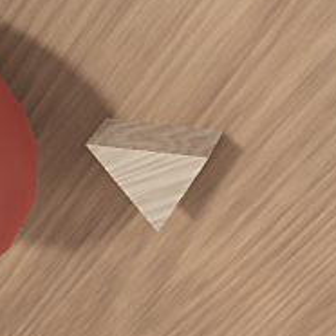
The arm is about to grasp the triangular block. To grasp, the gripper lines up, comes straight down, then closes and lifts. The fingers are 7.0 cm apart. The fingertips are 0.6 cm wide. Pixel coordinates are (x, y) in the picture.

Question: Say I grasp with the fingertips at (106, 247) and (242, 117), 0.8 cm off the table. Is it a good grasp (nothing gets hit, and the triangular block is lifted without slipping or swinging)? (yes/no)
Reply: yes
